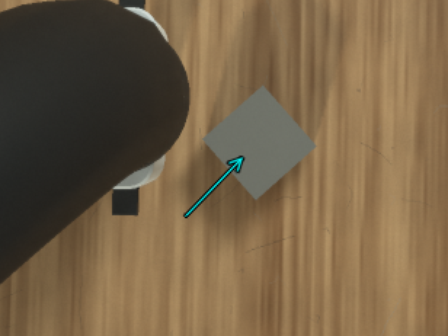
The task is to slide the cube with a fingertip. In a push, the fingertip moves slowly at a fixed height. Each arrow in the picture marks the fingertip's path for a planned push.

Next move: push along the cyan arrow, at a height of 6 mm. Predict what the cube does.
It slides along with almost no turn.
